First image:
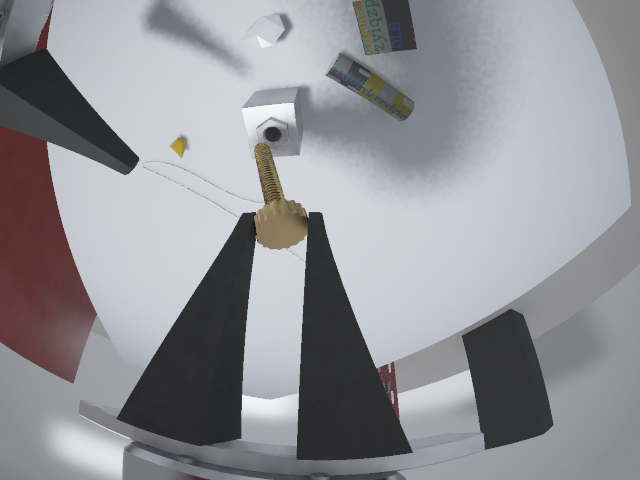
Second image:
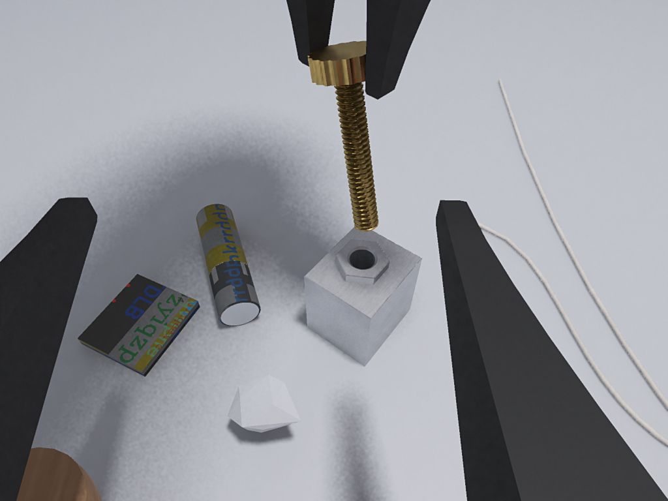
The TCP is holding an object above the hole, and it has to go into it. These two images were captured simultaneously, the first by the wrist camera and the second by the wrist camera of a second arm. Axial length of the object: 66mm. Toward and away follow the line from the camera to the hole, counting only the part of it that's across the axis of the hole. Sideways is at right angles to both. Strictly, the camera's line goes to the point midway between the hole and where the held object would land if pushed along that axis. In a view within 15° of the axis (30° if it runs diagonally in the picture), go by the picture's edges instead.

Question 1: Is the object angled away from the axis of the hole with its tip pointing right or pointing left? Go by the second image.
Right
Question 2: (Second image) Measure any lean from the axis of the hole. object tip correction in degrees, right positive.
-11
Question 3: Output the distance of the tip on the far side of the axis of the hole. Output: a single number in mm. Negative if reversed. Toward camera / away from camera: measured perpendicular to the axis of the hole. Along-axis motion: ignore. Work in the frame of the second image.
-3.3
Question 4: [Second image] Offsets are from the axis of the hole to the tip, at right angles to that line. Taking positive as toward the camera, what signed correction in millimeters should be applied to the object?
-3.3 mm
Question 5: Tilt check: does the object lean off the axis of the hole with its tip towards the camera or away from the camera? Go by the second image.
Towards
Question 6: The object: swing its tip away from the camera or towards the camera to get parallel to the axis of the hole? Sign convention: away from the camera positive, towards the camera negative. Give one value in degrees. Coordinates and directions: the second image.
15
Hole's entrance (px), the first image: (272, 135)
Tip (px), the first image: (261, 148)
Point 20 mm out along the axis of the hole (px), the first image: (267, 148)
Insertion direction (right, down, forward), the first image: [0.01, -0.73, 0.68]
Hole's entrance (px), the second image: (362, 257)
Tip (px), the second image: (366, 225)
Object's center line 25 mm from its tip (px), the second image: (359, 168)
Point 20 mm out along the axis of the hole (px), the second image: (365, 227)
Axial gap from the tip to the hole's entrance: 24.9 mm
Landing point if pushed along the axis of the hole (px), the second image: (363, 263)
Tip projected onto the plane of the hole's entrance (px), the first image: (268, 132)
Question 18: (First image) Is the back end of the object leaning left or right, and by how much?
Right, 18°
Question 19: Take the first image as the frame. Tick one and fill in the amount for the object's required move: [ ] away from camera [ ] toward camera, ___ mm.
Away from camera, 1.2 mm
